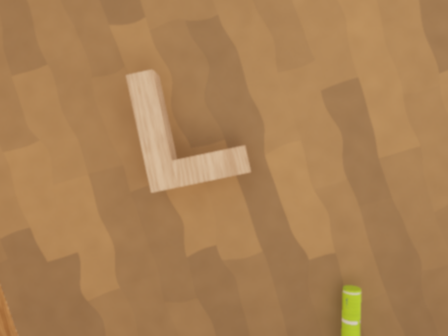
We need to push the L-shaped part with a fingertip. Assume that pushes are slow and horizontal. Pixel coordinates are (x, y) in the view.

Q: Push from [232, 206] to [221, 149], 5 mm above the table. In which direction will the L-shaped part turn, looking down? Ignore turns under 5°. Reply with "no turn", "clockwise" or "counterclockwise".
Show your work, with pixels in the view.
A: In the view, it goes mostly up.
The center of mass is at [177, 145].
The push's line passes right of the center of mass.
Pushing up, right of the center of mass, turns it counterclockwise.
Answer: counterclockwise
